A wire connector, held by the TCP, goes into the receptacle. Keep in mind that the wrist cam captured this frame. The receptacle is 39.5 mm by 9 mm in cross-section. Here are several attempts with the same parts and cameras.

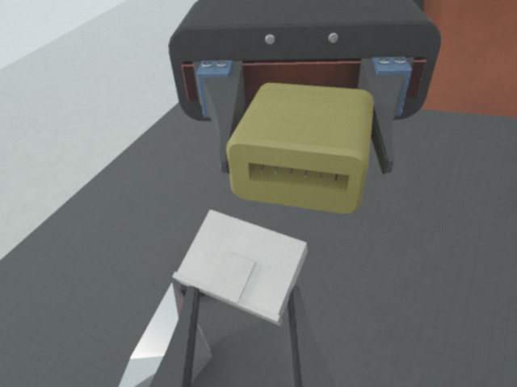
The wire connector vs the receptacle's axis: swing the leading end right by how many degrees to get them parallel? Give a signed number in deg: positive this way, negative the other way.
-5
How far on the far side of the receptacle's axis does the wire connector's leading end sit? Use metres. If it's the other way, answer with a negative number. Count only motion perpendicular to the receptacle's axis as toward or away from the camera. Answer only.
0.0116
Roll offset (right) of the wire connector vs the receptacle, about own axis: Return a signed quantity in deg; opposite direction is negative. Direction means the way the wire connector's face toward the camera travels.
0
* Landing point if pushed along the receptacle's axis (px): [272, 192]

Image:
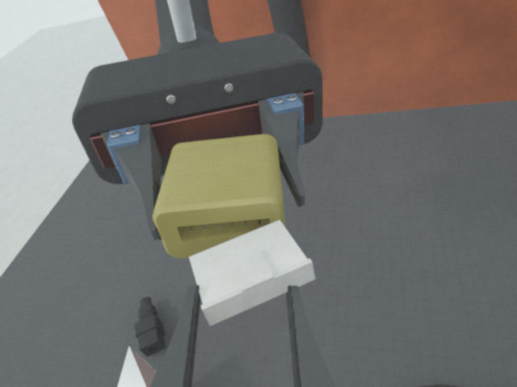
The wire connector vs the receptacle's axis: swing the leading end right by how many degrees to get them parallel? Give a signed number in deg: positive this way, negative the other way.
18
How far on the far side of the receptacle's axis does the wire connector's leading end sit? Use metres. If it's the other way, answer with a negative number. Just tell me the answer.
-0.0013
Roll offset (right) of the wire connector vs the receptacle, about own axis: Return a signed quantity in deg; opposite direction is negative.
-5
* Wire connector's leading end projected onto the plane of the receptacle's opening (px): [238, 228]

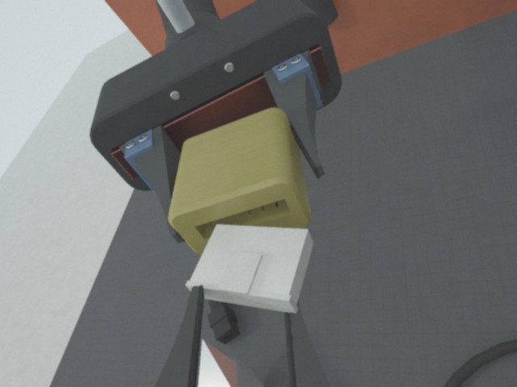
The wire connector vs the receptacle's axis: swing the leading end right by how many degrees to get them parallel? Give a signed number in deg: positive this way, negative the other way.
-19
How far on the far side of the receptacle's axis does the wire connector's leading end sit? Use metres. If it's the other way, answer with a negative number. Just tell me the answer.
-0.0012
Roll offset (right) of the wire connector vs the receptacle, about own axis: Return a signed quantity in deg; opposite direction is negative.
3
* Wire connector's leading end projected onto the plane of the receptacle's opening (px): [262, 217]

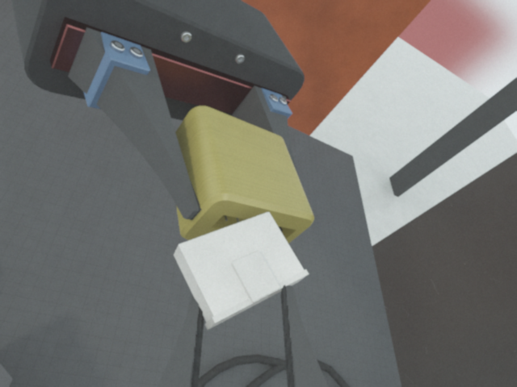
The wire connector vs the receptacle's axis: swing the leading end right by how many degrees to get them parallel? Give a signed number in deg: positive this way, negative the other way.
14
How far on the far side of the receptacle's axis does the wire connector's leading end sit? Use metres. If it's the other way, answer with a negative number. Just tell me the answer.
-0.0168
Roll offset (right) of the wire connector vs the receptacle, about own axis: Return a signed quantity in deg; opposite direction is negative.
-18
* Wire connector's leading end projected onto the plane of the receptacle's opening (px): [220, 215]

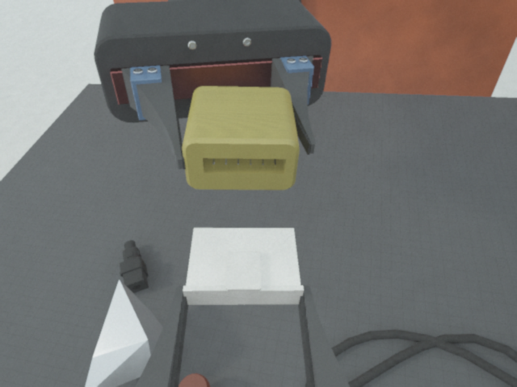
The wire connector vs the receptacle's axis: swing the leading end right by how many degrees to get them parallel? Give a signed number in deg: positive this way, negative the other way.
0
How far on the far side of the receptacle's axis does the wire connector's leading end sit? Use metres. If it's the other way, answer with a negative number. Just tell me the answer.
0.0000
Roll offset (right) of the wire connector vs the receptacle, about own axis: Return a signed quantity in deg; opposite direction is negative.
0
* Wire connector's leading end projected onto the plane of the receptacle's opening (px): [244, 166]

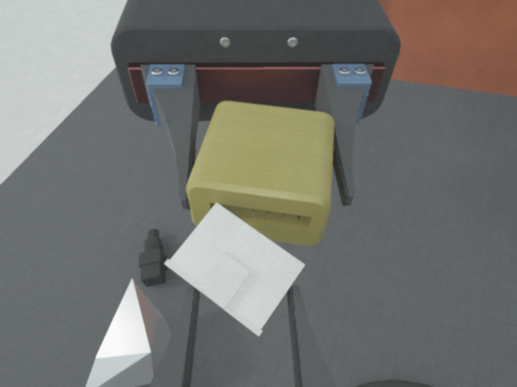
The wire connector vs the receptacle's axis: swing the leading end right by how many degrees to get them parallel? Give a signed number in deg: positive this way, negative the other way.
-25
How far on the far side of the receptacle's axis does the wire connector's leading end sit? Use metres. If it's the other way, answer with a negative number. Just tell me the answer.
-0.0027
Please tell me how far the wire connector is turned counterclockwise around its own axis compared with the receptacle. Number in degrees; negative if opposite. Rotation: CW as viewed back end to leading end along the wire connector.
-7
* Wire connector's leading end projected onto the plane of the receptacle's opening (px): [263, 213]

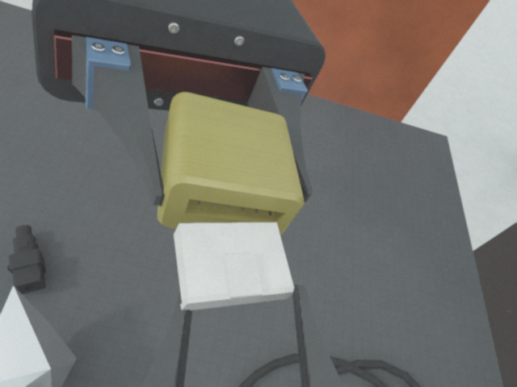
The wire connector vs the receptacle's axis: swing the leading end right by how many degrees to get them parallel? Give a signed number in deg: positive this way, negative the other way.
7
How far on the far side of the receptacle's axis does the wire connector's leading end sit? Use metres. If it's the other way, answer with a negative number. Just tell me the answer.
-0.0017
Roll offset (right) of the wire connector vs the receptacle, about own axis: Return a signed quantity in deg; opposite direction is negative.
1
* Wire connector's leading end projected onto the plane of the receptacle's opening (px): [226, 211]

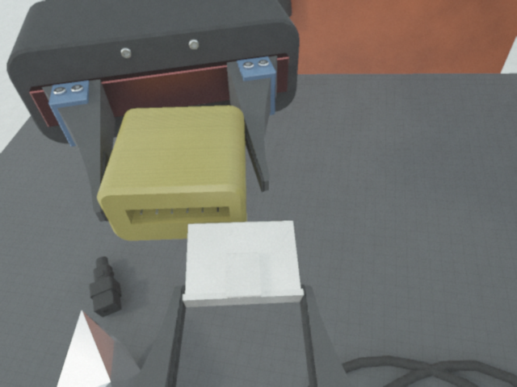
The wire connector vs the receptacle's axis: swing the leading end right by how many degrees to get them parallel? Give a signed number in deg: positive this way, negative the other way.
3
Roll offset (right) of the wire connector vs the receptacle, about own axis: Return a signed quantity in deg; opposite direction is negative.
3
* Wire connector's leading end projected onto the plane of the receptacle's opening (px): [241, 215]
